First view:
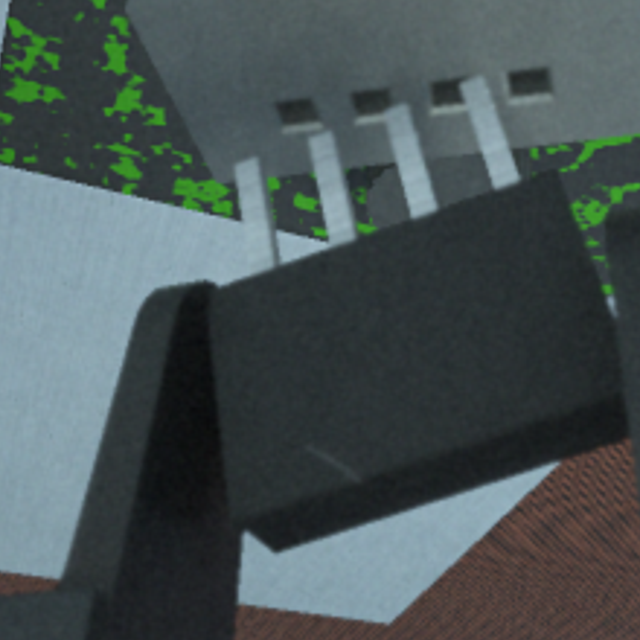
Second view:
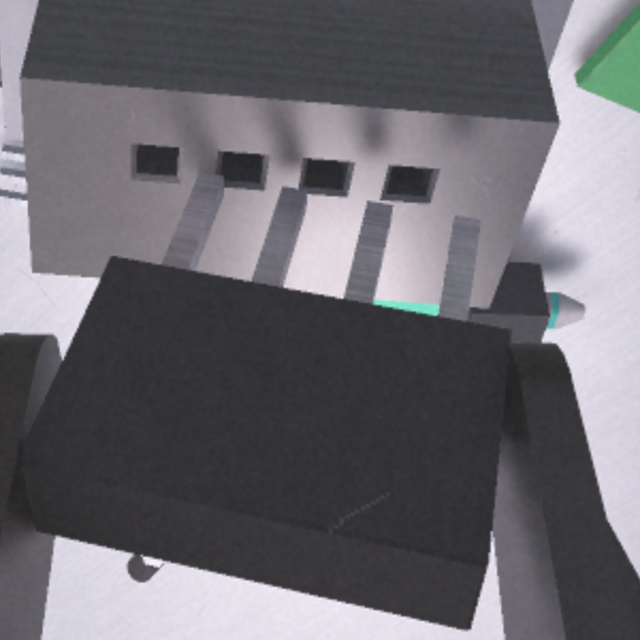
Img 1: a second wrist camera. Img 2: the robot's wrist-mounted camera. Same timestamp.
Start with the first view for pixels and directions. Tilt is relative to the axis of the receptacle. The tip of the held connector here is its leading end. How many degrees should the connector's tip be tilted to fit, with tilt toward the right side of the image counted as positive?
12.9°
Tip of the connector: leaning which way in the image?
Left
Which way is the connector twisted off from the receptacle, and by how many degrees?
Counterclockwise, 5.1°
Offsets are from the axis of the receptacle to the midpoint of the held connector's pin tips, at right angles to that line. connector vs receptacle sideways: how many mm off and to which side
4.9 mm, left
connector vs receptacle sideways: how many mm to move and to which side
4.9 mm, right
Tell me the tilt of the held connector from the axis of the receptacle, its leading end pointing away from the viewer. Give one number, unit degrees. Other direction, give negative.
-0.3
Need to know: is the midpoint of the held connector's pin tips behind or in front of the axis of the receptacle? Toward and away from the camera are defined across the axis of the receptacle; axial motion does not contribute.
Behind
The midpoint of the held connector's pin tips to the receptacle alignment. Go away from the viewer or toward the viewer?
Toward
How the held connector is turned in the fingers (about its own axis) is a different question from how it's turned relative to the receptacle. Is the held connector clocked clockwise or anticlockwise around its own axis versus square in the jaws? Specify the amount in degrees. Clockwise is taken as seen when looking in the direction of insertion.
1.2 degrees clockwise
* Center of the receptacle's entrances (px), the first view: (410, 101)
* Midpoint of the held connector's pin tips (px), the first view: (360, 127)
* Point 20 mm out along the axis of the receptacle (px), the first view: (408, 267)
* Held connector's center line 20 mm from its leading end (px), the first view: (402, 296)
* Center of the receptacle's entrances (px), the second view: (283, 174)
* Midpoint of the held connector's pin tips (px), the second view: (336, 204)
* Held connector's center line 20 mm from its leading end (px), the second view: (291, 368)
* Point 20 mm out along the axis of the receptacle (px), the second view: (283, 347)
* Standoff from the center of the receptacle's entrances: 0.30 cm
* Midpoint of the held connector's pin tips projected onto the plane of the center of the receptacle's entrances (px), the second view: (335, 181)
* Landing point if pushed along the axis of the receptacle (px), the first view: (361, 105)
